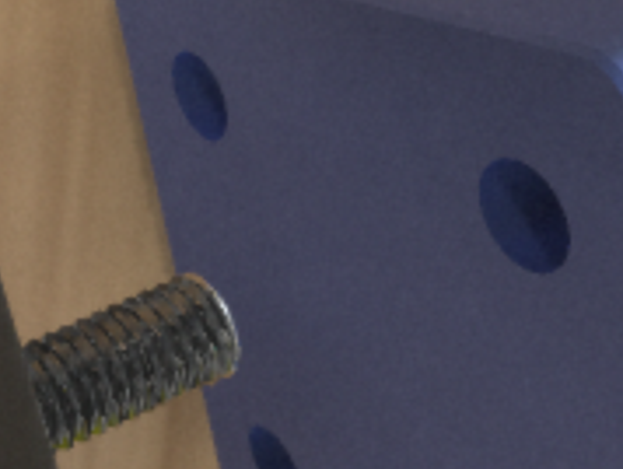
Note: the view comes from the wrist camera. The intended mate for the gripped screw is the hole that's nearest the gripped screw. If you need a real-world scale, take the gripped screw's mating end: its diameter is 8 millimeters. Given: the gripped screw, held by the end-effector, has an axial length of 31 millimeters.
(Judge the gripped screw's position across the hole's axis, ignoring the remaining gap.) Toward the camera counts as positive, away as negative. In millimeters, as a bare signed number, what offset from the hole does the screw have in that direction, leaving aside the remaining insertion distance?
1.6
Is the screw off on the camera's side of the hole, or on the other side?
the camera's side
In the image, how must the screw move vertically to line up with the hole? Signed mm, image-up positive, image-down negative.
-2.9 mm
